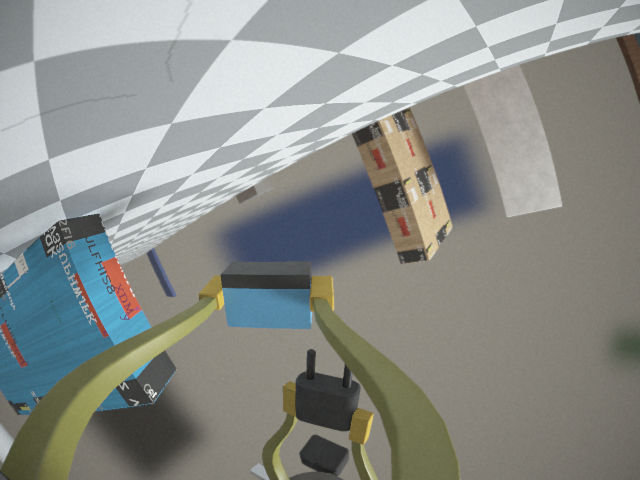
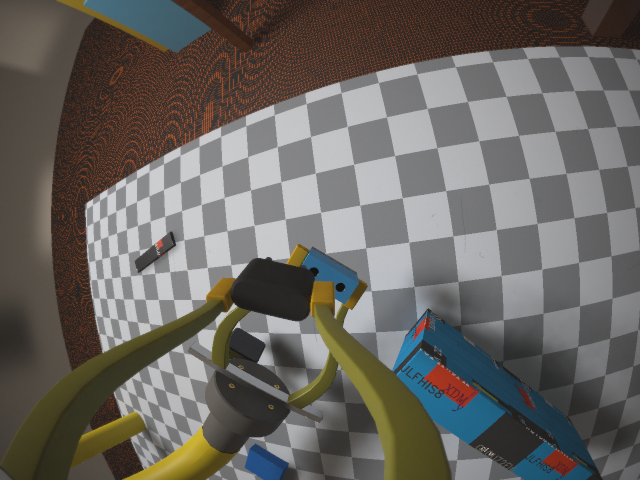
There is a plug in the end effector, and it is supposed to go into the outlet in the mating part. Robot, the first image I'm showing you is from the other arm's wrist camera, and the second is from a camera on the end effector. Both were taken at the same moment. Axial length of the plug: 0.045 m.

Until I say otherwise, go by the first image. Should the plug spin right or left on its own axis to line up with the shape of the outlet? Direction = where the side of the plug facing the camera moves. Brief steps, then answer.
Across its tip, its midline runs from (307, 350) to (354, 359)
Matched to the outlet, that would run from (305, 353) to (354, 355)
So it's rolled about 18° left
=> Right

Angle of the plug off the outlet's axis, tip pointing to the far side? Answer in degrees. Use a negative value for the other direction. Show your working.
Tip at (330, 354)
30 mm back along its center line: (326, 400)
If it were straight, that would be at (330, 398)
The difference has a component of 1.8 px to the near side
At about 1.29 px/mm, that's 1.8 / 1.29 = 1.4 mm
Its tail end leans asin(1.4 / 30) = 3° that way, so its tip points to the far side
=> +3

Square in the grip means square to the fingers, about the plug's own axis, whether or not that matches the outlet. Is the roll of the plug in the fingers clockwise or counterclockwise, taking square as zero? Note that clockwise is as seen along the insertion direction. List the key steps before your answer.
Across its tip, its midline runs from (307, 350) to (354, 359)
Square in the fingers, that would run from (309, 347) to (352, 362)
So it's rolled about 12° clockwise
=> Clockwise

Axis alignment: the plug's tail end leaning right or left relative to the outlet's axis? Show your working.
Tip at (330, 354)
30 mm back along its center line: (326, 400)
If it were straight, that would be at (330, 398)
The difference has a component of 3.8 px left
At about 1.9 px/mm, that's 3.8 / 1.9 = 2.0 mm
Its tail end leans asin(2.0 / 30) = 4° that way, so its tip points right
=> Left

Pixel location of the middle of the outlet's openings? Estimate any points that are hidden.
(271, 318)

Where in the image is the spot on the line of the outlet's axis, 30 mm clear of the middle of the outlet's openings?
(276, 371)

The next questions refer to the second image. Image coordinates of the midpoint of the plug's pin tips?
(285, 264)

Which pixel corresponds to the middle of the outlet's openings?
(327, 279)

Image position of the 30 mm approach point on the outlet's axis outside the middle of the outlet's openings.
(325, 297)

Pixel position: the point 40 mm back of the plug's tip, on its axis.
(271, 296)

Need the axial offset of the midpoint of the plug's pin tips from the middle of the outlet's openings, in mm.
20.9 mm

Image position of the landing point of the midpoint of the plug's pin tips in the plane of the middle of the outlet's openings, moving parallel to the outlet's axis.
(291, 255)

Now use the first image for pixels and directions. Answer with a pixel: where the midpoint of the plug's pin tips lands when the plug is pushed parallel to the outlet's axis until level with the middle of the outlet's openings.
(330, 317)

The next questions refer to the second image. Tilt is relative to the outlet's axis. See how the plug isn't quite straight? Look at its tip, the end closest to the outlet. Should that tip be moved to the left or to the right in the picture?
Right

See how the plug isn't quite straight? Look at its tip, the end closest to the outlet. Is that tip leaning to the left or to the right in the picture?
Left

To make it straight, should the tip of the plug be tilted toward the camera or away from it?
The tip should be tilted 4° away from the camera.

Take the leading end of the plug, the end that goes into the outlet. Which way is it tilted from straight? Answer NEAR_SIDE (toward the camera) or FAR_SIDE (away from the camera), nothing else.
NEAR_SIDE
